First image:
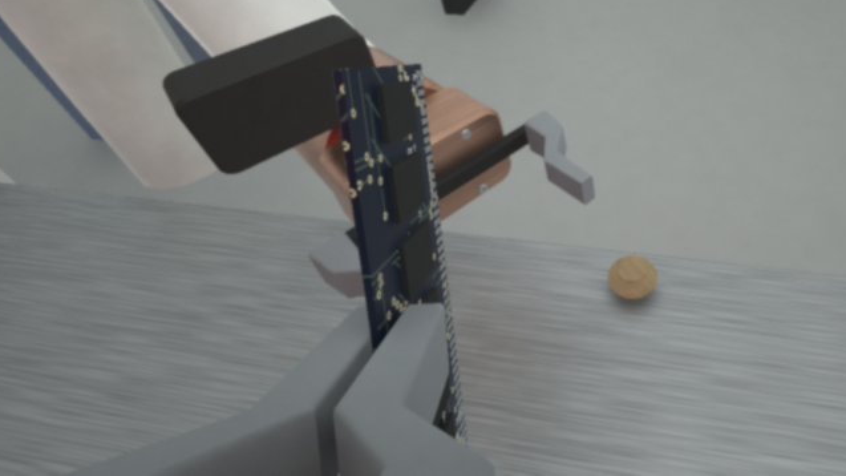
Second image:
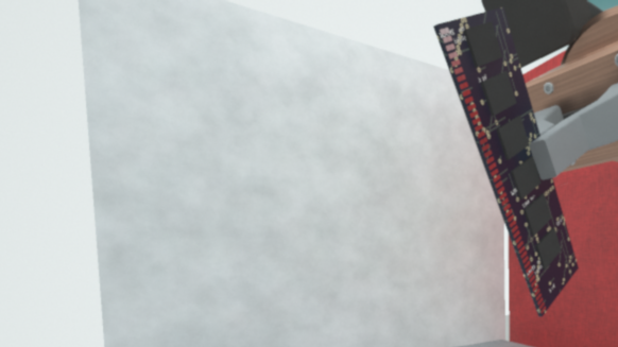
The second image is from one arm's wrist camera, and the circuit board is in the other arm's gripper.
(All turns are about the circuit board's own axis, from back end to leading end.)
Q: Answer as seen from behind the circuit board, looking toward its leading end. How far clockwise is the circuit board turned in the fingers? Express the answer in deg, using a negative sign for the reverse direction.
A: -3
